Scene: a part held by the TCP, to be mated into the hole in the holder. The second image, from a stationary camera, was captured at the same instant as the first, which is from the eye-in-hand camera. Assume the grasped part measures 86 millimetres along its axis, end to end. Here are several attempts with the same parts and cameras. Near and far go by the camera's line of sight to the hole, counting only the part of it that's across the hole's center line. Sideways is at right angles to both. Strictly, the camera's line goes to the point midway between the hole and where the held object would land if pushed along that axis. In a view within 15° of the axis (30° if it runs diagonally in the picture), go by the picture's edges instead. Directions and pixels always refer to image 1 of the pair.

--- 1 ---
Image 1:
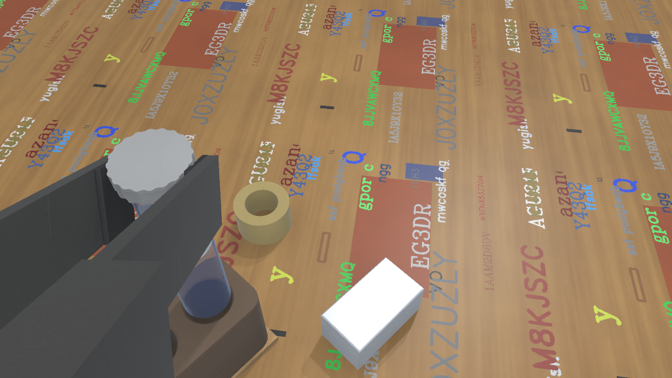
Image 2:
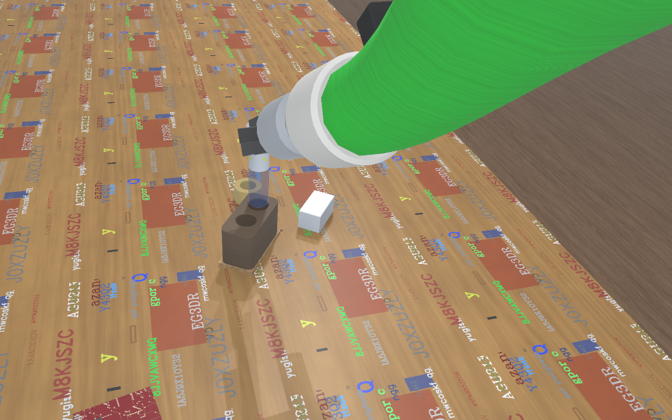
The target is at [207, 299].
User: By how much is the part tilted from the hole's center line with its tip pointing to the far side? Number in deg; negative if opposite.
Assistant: 0
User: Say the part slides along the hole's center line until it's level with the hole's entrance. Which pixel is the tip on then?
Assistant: [208, 299]
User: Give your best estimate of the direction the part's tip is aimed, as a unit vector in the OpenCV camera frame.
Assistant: [0.00, 0.63, 0.77]

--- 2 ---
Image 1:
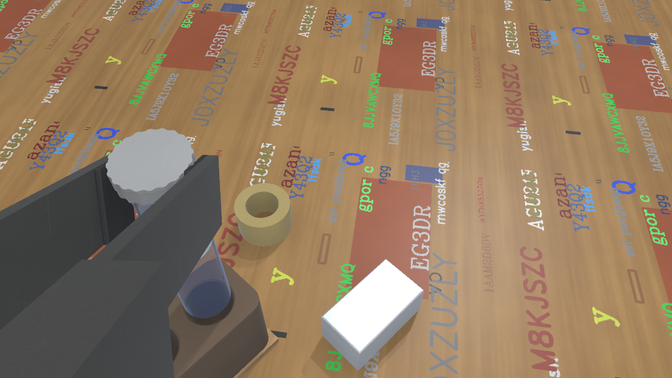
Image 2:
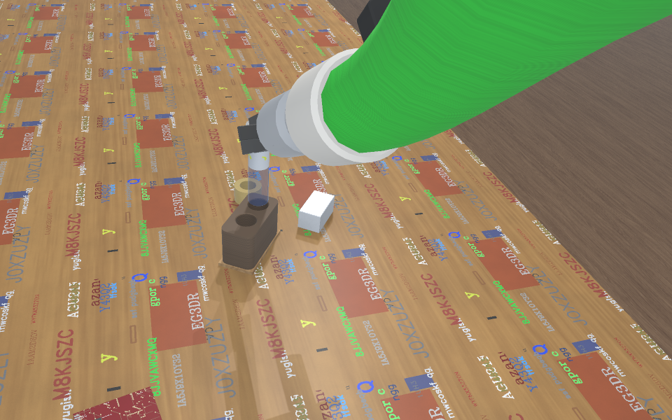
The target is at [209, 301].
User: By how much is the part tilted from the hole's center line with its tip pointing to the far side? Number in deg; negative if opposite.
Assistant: 0
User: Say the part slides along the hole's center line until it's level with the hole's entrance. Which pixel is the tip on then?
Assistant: [209, 301]
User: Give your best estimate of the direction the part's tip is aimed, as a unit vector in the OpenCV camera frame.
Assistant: [0.00, 0.63, 0.77]

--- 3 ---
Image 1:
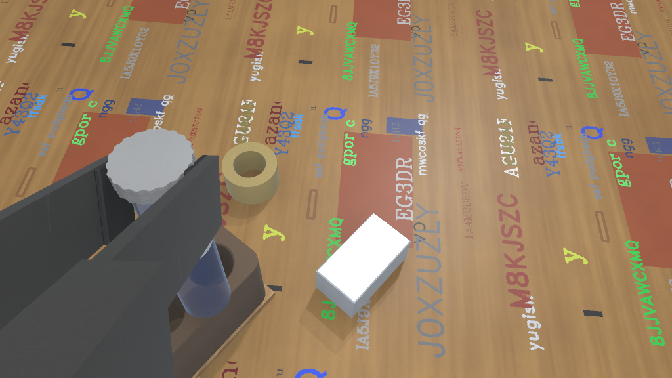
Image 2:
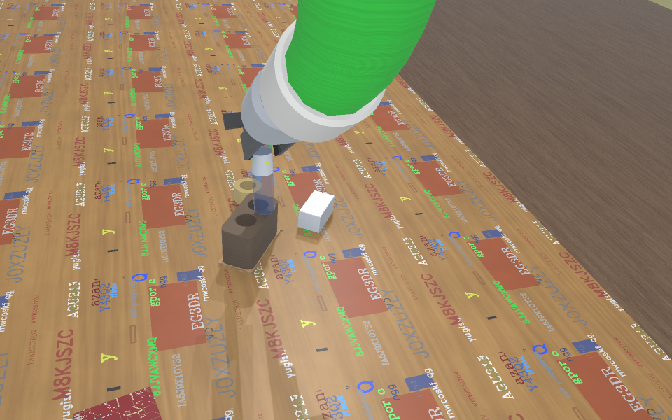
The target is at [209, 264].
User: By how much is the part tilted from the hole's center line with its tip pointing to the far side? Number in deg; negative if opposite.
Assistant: -7
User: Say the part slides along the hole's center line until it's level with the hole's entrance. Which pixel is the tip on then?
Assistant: [208, 300]
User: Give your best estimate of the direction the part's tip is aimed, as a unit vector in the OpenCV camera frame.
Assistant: [0.00, 0.63, 0.77]

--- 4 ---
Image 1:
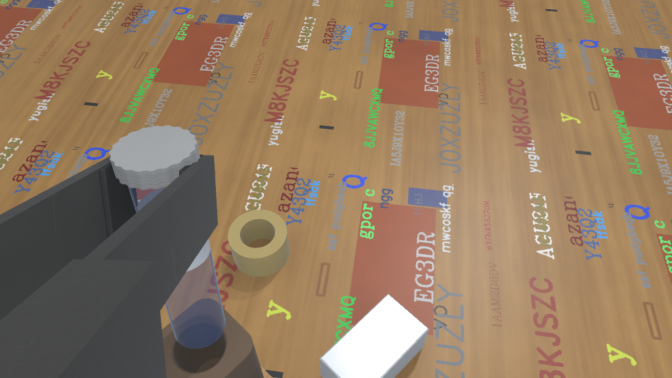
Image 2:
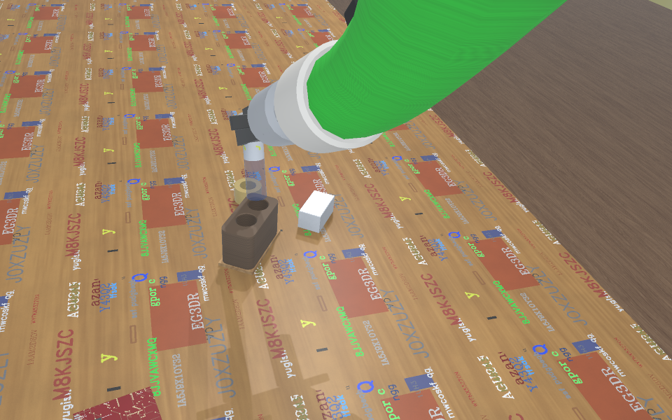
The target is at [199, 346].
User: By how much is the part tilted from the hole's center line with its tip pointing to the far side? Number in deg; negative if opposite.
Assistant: -11
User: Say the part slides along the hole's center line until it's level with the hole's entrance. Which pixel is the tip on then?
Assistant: [202, 333]
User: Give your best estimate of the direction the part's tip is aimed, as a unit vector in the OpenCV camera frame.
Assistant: [0.00, 0.79, 0.61]
